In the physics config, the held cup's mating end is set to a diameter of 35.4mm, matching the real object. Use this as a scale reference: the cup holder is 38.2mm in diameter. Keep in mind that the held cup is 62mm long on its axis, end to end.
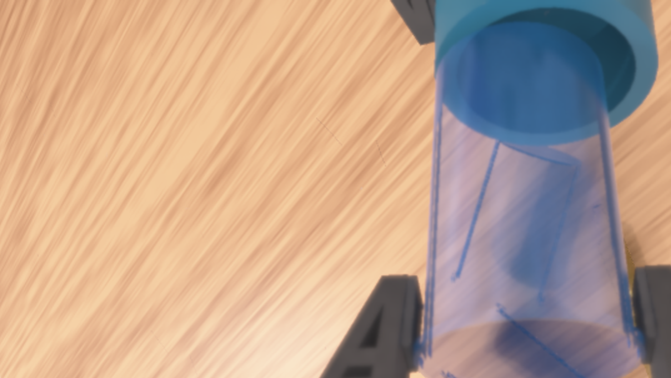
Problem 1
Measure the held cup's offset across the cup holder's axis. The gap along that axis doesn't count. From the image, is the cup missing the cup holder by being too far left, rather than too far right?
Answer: Yes

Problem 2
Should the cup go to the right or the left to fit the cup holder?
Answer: It should go to the right.

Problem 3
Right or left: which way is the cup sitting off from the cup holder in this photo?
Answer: left
